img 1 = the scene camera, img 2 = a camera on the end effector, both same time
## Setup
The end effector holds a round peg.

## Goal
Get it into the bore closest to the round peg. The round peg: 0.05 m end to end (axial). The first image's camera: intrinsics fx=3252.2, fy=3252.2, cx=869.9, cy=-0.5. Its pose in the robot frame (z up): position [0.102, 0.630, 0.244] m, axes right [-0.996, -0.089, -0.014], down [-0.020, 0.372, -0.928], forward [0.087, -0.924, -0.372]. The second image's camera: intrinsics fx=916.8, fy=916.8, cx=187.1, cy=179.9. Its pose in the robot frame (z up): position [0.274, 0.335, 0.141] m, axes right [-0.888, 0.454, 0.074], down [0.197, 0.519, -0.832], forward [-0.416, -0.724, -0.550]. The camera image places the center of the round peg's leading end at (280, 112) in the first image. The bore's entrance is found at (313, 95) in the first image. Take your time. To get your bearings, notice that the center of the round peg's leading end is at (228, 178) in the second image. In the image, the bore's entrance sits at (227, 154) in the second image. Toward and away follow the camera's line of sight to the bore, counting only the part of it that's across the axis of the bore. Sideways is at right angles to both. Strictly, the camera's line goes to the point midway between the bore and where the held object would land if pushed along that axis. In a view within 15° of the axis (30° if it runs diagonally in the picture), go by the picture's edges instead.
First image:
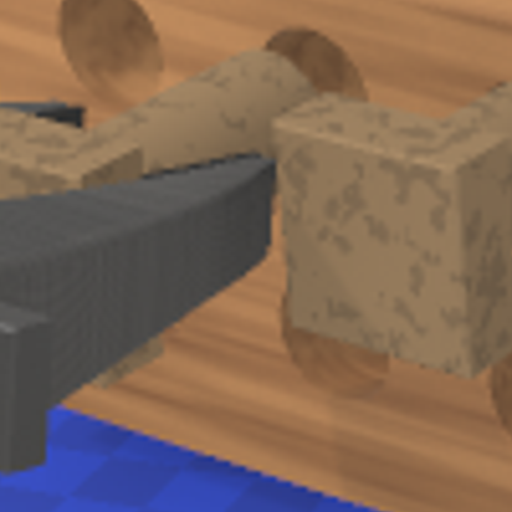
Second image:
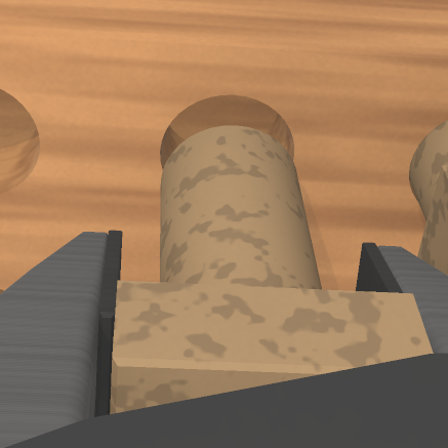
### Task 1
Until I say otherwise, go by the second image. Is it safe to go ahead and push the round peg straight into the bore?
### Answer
Yes. It's lined up and straight, so push it straight in.
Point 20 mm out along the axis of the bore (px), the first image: (212, 149)
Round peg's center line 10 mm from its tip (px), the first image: (229, 139)
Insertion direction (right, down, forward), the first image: [0.52, -0.33, 0.79]
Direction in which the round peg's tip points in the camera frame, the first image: [0.52, -0.32, 0.79]
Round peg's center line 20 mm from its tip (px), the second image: (237, 270)
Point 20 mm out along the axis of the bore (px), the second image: (235, 238)
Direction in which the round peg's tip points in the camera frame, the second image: [-0.02, -0.55, 0.83]
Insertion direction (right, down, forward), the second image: [-0.02, -0.55, 0.83]
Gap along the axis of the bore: 6.5 mm
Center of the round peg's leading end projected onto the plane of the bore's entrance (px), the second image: (225, 154)
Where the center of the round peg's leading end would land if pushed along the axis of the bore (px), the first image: (312, 95)
